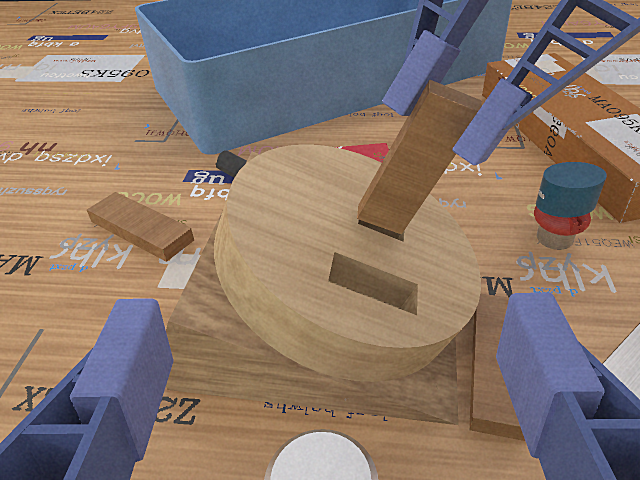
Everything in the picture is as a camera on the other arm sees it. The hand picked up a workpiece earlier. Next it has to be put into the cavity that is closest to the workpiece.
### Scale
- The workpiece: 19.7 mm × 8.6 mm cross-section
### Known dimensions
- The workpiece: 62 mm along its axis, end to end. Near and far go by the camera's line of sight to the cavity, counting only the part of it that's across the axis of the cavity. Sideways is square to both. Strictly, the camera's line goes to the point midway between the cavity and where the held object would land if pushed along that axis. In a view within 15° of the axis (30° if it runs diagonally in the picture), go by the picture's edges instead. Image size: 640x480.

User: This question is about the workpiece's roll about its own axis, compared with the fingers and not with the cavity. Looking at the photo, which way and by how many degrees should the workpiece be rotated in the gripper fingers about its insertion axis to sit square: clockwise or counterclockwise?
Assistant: clockwise, 31°

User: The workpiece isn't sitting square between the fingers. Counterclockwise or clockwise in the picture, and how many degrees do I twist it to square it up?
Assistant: Clockwise, 31°

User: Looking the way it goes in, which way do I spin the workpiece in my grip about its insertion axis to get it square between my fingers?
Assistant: Clockwise

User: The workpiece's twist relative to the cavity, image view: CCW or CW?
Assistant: CCW

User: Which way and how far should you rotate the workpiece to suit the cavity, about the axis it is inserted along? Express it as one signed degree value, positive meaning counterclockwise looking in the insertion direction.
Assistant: -4°

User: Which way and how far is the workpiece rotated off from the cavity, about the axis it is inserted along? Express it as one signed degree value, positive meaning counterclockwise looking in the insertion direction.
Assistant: +4°

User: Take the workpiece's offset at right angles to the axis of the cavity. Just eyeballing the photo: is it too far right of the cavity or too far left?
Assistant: It's too far left.

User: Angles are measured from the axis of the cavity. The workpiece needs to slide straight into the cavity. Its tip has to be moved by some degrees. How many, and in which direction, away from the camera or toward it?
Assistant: 2 degrees, toward the camera.

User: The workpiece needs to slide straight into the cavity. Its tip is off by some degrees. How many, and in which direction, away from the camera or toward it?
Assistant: 2 degrees, away from the camera.
